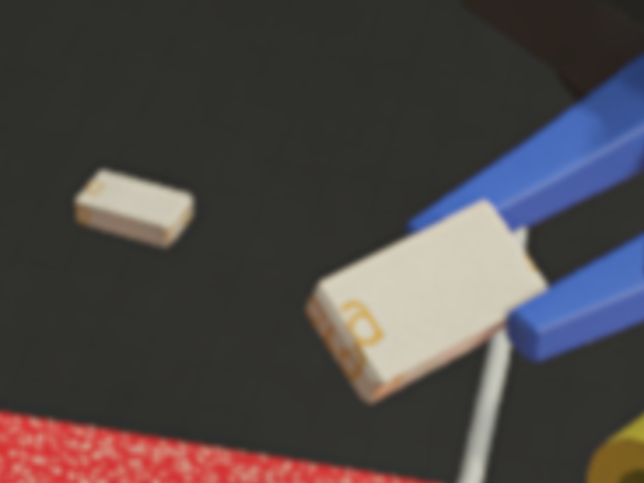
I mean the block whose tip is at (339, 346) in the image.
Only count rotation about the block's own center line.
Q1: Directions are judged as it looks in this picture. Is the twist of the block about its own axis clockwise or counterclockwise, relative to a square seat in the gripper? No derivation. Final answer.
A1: Clockwise

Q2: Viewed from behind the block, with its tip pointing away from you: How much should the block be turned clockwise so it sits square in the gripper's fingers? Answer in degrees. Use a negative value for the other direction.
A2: +29

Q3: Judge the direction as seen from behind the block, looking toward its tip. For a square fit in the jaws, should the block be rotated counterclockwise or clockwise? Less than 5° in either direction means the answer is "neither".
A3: Clockwise
